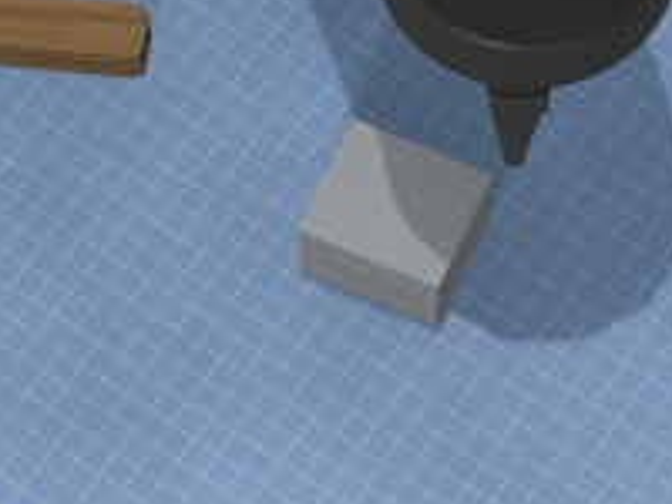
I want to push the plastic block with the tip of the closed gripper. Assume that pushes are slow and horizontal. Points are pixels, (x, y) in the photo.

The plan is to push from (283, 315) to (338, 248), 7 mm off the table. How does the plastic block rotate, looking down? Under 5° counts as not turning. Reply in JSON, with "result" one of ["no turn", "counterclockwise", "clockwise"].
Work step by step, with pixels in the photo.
In the photo, it goes mostly up.
The center of mass is at (395, 223). Projected to the push's height, it's at (395, 236).
The push's line passes left of the center of mass.
Pushing up, left of the center of mass, turns it clockwise.
Answer: {"result": "clockwise"}
